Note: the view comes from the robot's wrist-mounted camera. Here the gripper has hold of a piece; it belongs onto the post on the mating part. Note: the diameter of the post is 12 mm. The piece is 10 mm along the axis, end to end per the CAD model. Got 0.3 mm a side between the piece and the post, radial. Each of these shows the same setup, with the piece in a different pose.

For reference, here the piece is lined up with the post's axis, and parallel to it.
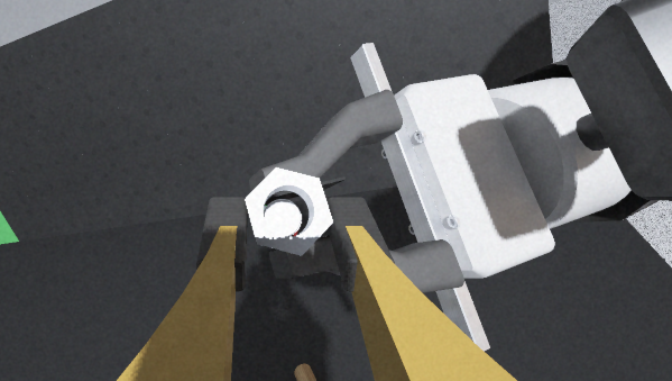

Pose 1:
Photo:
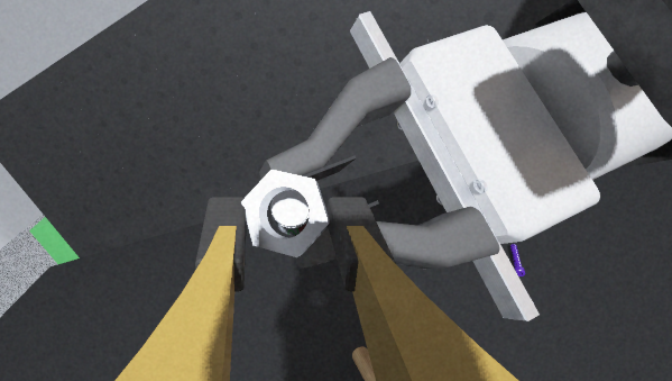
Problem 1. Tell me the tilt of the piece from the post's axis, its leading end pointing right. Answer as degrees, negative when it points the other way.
+6
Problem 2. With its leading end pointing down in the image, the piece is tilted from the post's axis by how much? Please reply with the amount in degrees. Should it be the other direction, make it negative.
-1
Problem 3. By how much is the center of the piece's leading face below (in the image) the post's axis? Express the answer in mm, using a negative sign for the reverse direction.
+2.3

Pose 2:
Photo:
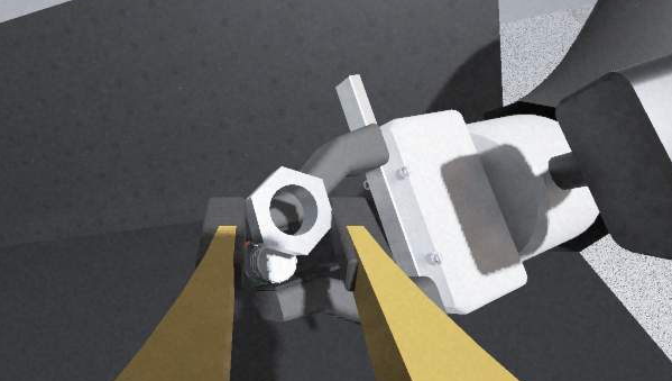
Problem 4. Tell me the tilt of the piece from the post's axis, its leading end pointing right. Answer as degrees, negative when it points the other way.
-7
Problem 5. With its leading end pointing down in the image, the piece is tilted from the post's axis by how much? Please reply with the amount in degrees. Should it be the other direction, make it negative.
+1
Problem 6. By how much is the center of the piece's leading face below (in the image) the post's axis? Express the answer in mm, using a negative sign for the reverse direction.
-12.6

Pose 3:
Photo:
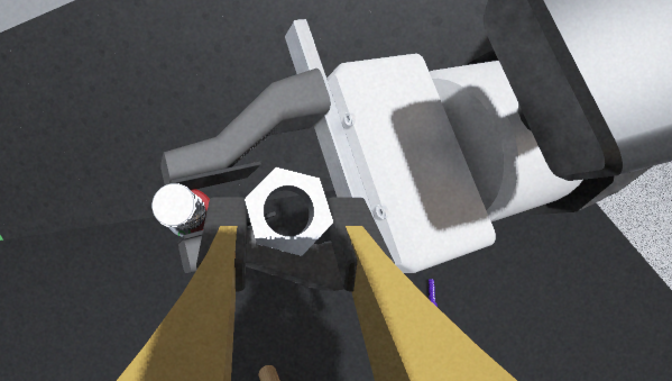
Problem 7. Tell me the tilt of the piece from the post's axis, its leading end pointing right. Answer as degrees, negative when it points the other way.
0
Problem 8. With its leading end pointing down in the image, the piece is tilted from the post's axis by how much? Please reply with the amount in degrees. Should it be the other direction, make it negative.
0
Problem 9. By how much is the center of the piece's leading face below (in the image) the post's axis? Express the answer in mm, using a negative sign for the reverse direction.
+2.6

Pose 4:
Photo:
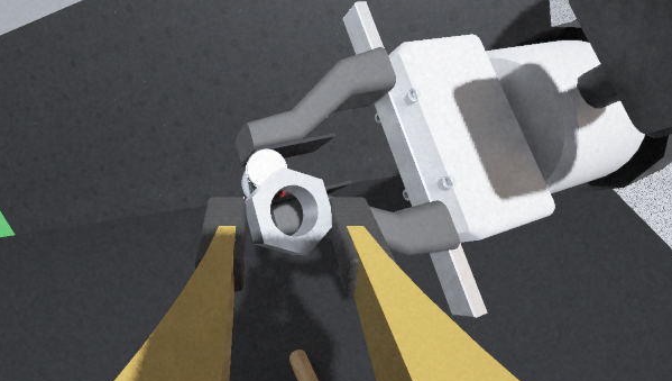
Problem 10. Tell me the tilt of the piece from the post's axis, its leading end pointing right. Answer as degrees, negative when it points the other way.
-15
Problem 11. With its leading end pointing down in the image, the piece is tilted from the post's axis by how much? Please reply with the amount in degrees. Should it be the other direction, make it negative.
0
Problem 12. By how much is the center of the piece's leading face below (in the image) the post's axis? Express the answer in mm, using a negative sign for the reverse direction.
+13.3

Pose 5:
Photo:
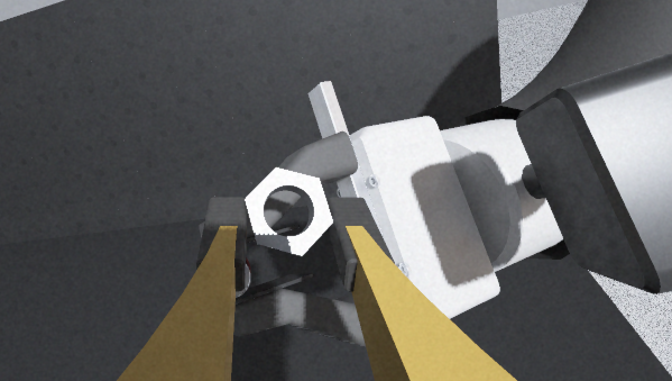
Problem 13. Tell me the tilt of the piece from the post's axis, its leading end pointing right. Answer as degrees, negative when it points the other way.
+6
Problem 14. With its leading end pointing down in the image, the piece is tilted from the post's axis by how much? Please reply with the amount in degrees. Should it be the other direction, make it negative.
0
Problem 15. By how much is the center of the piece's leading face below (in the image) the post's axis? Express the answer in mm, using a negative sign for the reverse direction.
-17.1
